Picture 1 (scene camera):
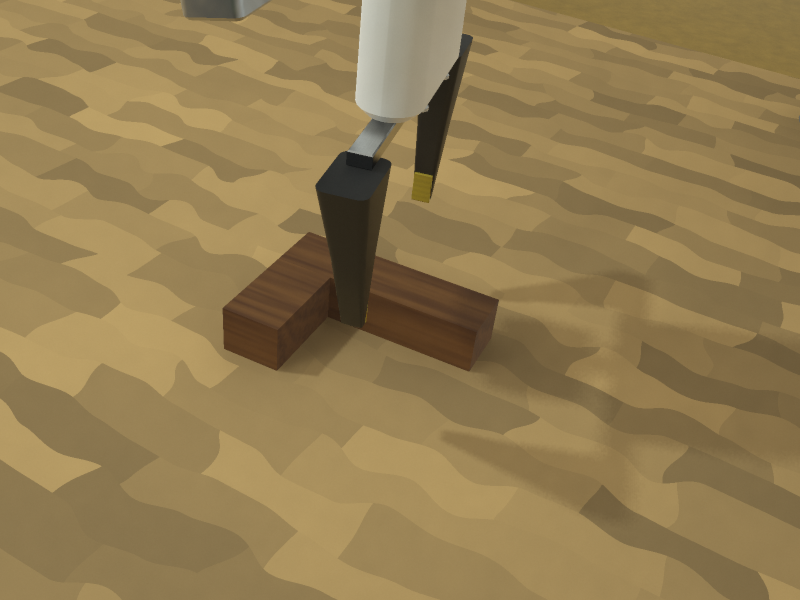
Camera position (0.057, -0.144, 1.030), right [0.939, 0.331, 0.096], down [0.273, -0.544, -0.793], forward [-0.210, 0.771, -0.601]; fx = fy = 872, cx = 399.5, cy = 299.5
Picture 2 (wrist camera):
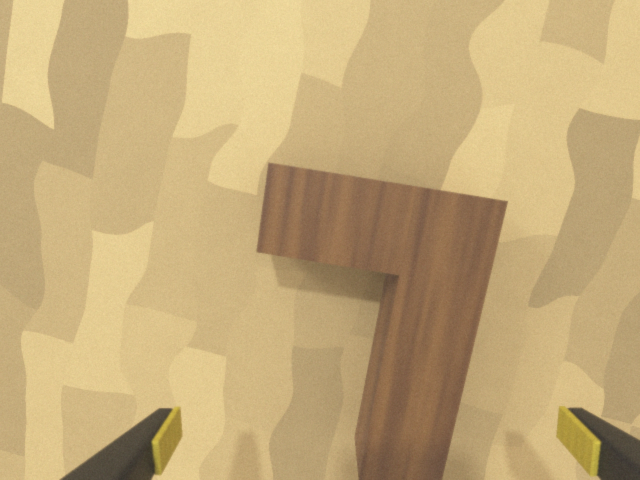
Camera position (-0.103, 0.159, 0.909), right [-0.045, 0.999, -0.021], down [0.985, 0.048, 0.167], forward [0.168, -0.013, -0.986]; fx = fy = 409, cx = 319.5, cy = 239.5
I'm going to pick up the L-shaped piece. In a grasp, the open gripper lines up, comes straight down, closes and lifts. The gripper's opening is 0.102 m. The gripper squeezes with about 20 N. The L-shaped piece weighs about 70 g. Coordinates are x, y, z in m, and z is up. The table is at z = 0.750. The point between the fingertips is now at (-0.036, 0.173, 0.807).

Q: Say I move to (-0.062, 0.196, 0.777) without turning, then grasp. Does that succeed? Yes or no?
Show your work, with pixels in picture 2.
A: Open fingertips: (281, 300) and (591, 297)
Their height above the table: 0.027 m
Way in: clear.
Between the pads: nothing. They close 0.002 m short of it.
Answer: No
